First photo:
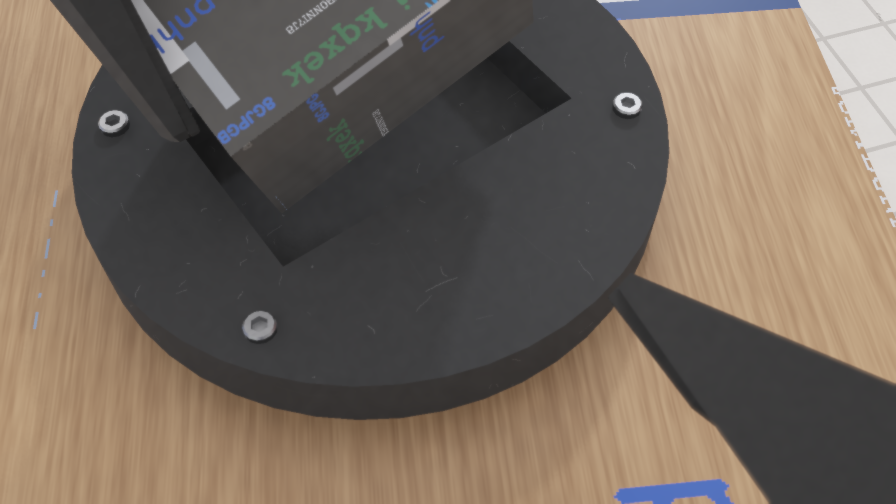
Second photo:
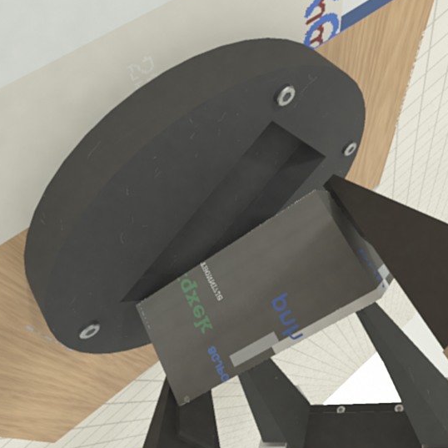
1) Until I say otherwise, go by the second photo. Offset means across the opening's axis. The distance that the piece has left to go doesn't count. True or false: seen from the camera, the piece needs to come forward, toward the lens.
False
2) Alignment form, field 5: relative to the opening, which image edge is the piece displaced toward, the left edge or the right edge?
Left edge
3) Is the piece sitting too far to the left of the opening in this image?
Yes
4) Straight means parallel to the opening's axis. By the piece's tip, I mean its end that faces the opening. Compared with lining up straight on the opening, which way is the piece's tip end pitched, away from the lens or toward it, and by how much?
Toward the lens, 14°
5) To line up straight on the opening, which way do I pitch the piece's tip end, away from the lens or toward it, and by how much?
Away from the lens, 14°
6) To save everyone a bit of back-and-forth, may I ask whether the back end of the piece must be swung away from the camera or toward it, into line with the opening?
Toward
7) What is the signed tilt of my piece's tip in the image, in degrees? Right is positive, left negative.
12°
